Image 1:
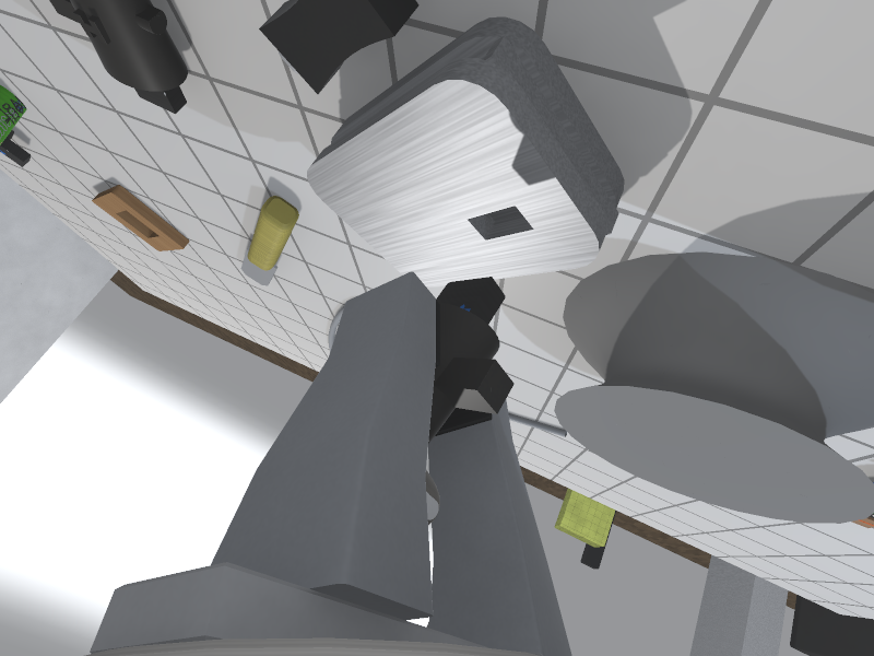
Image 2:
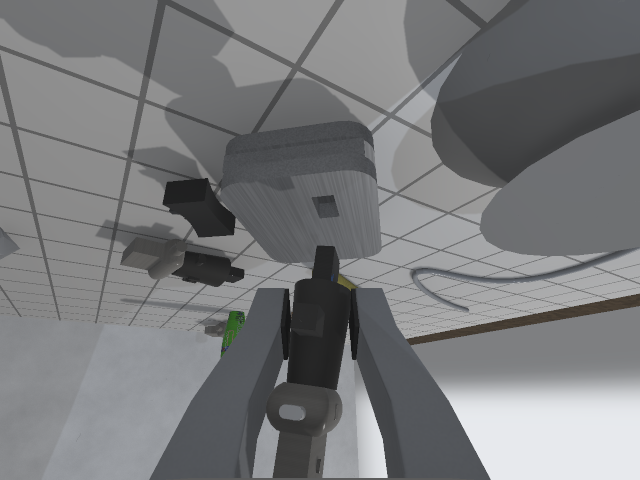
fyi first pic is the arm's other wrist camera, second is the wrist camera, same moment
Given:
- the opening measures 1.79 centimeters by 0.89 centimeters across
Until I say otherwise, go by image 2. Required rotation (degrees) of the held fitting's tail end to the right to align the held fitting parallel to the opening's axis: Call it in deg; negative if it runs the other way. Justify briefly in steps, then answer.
Tip at (328, 253)
50 mm back along its center line: (310, 397)
If it were straight, that would be at (331, 398)
The difference has a component of 21.4 px to the left
At about 3.11 px/mm, that's 21.4 / 3.11 = 6.9 mm
Its tail end leans asin(6.9 / 50) = 8° that way, so its tip points to the right
Answer: 8
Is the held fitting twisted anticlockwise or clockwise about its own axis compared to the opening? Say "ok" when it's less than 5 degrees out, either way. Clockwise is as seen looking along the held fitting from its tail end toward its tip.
ok
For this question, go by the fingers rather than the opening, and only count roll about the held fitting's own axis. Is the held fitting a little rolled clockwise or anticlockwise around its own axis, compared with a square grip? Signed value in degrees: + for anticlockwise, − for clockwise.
10
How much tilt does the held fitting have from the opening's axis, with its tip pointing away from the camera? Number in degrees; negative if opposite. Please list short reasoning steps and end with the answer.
If it were straight, the held fitting would be seen about 68° from end-on
It's seen about 69° from end-on
Its tail end leans 69 - 68 = 1° further from the camera, so its tip points nearer to the camera
Answer: -1
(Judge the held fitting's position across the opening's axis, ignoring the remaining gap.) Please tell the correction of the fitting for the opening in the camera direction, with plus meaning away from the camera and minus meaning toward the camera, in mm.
+2.7 mm
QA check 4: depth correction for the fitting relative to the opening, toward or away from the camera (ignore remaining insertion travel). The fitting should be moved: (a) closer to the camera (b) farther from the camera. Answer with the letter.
b
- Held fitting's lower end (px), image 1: (476, 288)
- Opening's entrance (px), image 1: (499, 224)
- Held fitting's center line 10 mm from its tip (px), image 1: (457, 317)
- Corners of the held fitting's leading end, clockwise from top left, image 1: (450, 281), (491, 276), (505, 295), (463, 299)
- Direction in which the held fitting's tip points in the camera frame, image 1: [0.51, -0.73, 0.45]
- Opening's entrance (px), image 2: (326, 207)
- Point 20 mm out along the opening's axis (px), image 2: (326, 252)
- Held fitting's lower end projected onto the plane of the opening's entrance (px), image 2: (327, 204)
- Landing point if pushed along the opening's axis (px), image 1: (508, 225)
